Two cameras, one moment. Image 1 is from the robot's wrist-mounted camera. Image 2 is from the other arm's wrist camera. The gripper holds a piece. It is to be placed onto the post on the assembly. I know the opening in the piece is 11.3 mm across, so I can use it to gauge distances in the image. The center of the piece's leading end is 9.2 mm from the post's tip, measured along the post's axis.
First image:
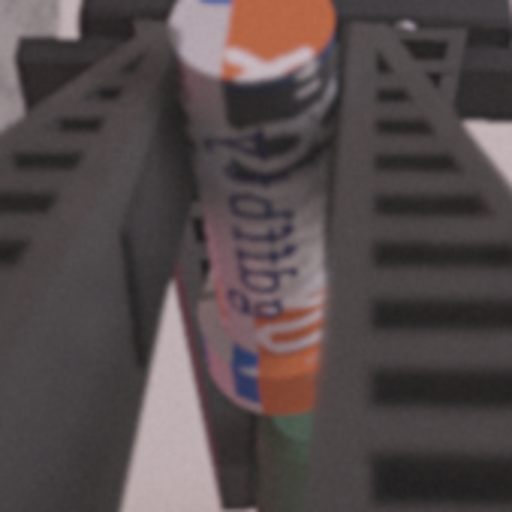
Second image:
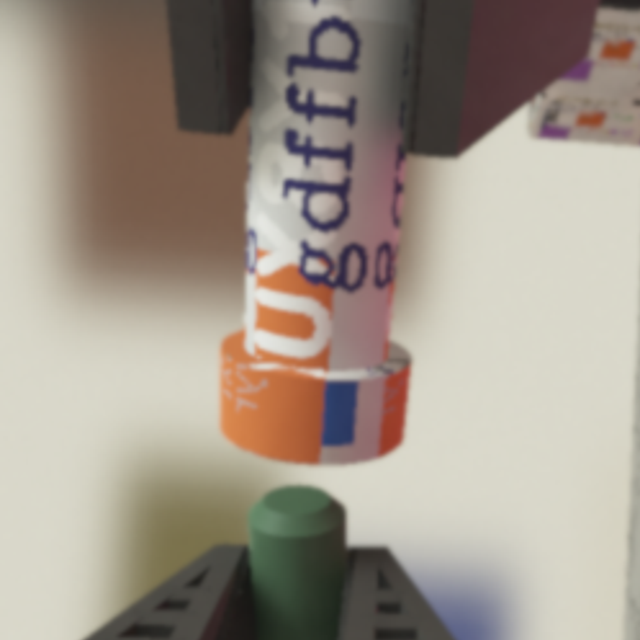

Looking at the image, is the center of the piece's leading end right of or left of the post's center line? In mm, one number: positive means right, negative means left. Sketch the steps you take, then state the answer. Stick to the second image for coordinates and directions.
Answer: Leading end at (312, 431), post at (296, 499)
Gap along the axis ≈ 9.2 mm
Pushed straight on, it lands at (315, 514)
Its miss has a component of 18.3 px right
Scale that way ≈ 9.47 px/mm
Offset = 18.3 / 9.47 = 1.9 mm
Final answer: 1.9
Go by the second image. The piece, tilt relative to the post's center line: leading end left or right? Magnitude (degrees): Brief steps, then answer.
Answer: Leading end at (312, 431)
30 mm back along its center line: (331, 97)
If it were straight, that would be at (301, 96)
The difference has a component of 30.5 px right
At about 11.88 px/mm, that's 30.5 / 11.88 = 2.6 mm
Its back end leans asin(2.6 / 30) = 5° that way, so its leading end points left
Final answer: left, 5 deg
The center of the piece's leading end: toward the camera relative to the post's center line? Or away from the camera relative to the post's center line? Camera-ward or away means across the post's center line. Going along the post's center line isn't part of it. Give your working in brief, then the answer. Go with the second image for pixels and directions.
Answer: The second image: leading end at (312, 431), post at (296, 499)
The first image: leading end at (286, 341), post at (303, 411)
Let g be the gap along the axis, d the offset away from the second image's camera, and s the offset to the right in the second image
s ≈ 1.9 mm
In the second image it looks 6.6 mm out along the axis: 0.9 g + 0.44 d = 6.6
In the first image it looks 7.4 mm out along the axis: 0.49 g - 0.86 d - 0.15 s = 7.4
Solving: g = 9.2 mm, d = -3.7 mm
Final answer: toward
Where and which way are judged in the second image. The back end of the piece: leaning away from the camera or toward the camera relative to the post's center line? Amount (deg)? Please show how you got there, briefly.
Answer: If it were straight, the piece would be seen about 68° from end-on
It's seen about 70° from end-on
Its back end leans 70 - 68 = 2° away from the camera, so its leading end points toward the camera
Final answer: away, 2 deg
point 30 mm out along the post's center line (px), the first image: (315, 254)
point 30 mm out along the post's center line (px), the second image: (283, 204)
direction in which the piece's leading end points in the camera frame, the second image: [-0.09, 0.88, 0.46]
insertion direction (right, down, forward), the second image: [-0.01, 0.87, 0.49]
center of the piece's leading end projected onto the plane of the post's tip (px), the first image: (284, 384)
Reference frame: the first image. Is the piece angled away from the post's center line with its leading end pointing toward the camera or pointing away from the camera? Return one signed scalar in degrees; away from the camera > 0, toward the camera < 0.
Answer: 2
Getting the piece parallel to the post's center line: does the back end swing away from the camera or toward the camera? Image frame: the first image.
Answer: away
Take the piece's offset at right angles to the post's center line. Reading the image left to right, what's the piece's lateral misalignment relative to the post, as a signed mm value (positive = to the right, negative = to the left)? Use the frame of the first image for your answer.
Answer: -2.5 mm
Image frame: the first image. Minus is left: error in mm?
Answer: -2.5 mm
